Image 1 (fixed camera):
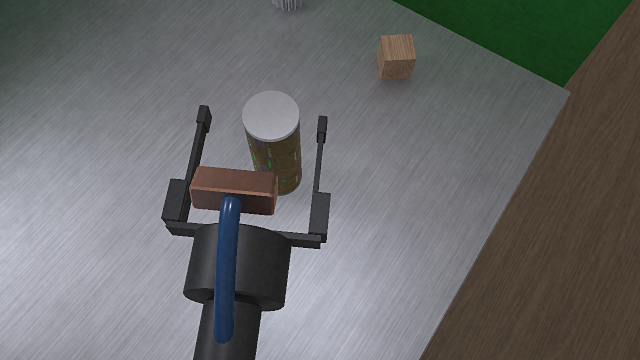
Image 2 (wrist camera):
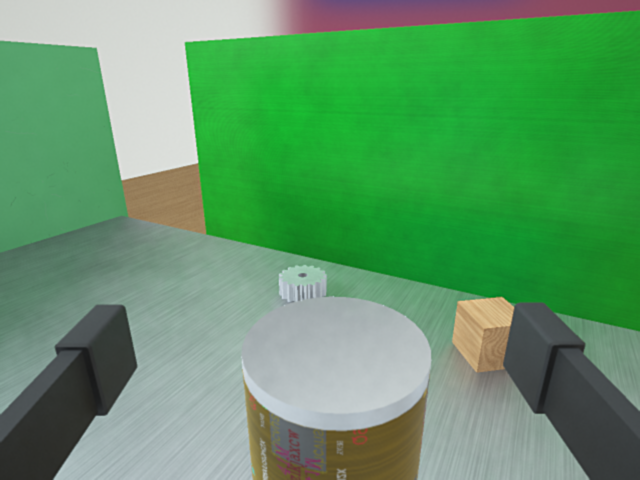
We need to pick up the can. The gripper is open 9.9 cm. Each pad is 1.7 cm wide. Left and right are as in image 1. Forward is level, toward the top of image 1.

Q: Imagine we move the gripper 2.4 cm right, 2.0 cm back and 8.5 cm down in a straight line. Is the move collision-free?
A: Yes
